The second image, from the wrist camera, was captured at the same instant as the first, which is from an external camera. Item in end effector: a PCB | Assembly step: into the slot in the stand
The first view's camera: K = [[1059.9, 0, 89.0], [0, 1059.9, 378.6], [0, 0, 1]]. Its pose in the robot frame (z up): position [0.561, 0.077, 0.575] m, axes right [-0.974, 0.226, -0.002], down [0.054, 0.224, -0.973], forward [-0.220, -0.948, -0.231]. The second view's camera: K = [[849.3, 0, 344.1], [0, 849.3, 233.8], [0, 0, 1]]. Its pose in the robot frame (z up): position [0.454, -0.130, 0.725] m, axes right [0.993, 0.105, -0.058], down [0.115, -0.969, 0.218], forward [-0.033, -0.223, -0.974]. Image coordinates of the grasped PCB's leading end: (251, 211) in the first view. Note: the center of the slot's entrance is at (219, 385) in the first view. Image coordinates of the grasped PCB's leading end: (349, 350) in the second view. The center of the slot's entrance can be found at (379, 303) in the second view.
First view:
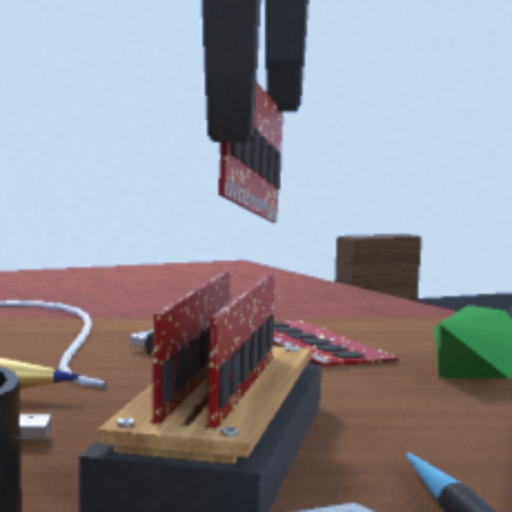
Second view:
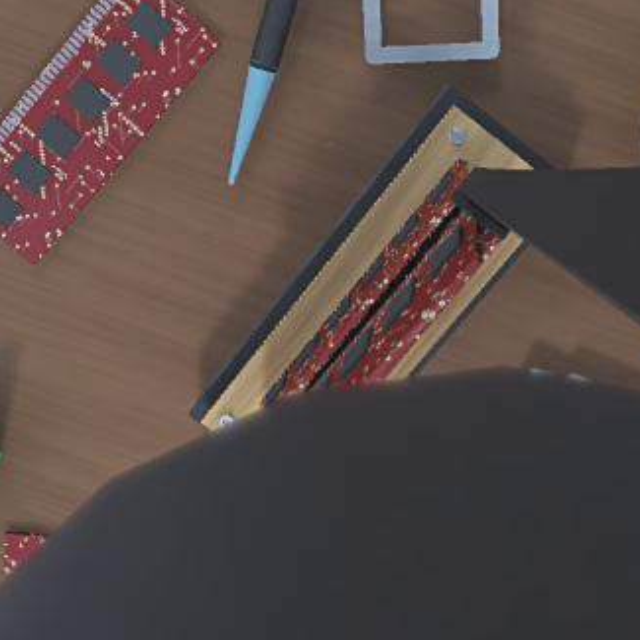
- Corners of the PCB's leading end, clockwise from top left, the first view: (219, 196), (226, 196), (276, 222), (270, 222)
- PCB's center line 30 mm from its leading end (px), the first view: (258, 98)
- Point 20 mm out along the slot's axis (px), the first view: (221, 315)
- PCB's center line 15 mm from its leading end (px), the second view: (337, 384)
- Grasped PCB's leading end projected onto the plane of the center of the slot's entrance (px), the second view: (358, 286)
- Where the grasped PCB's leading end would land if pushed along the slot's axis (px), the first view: (245, 387)
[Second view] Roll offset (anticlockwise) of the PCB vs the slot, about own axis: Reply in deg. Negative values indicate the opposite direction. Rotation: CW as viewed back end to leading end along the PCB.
+0.5
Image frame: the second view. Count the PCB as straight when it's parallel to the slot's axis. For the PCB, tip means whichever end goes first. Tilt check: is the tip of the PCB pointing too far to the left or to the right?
right
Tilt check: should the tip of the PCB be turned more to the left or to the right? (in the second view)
left
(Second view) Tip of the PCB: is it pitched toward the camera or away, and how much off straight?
Toward, 7.5°
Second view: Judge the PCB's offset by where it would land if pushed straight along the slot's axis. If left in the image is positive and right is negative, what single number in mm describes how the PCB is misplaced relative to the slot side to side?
+6.2 mm
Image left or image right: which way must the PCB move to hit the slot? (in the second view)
Image right
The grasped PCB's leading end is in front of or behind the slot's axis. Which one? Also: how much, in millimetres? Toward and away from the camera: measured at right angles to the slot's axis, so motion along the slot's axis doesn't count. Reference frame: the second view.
In front, 4.2 mm
